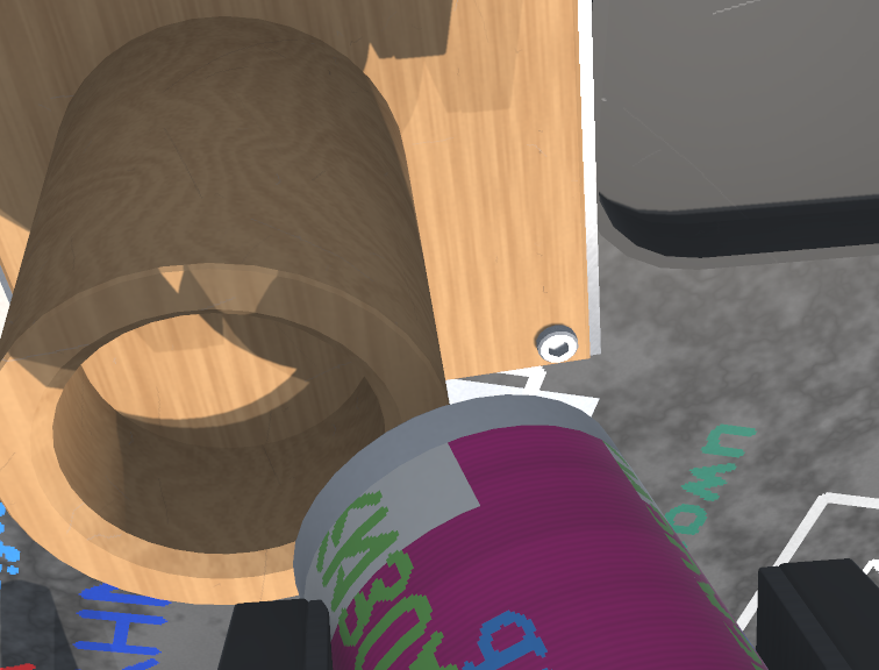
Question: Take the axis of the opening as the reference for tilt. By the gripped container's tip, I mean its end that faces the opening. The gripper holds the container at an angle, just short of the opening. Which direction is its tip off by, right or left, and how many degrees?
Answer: Left, 13 degrees

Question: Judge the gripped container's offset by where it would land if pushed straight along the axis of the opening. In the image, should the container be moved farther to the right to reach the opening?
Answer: No

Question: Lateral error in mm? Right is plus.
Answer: 23.5 mm

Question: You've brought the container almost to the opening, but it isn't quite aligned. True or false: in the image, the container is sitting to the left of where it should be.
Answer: False
